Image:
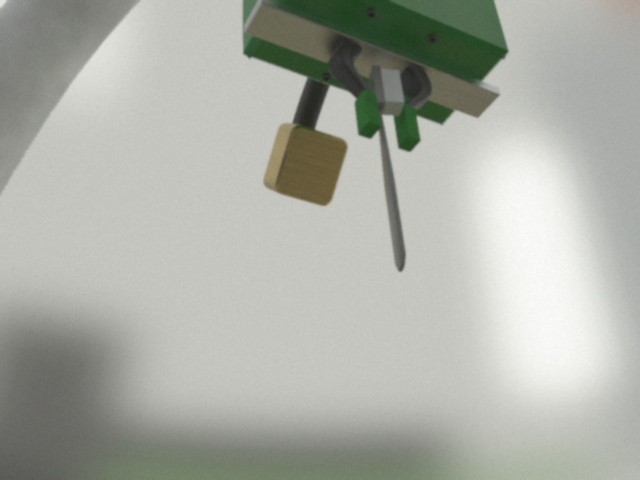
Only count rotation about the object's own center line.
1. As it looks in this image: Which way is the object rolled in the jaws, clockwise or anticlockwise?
Anticlockwise
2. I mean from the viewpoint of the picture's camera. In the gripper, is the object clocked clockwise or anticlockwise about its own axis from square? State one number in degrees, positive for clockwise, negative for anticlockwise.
-19.8
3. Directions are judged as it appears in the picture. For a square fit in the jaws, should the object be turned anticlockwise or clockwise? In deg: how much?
Clockwise, 19.8°
